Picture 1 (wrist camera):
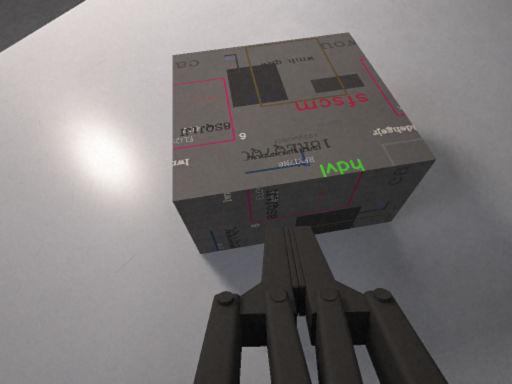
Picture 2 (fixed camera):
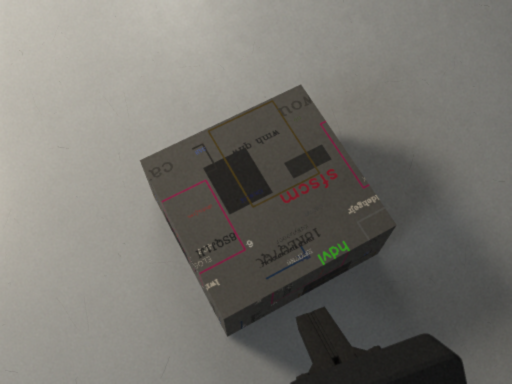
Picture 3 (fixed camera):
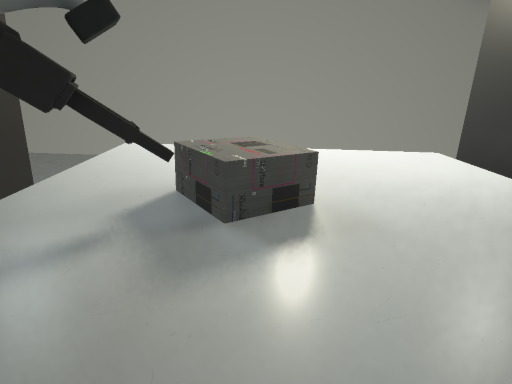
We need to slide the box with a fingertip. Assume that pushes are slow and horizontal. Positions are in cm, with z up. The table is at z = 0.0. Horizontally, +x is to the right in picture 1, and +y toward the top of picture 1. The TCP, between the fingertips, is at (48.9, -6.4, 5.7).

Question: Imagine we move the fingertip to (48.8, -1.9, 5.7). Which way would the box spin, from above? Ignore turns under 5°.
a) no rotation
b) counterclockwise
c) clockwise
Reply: a
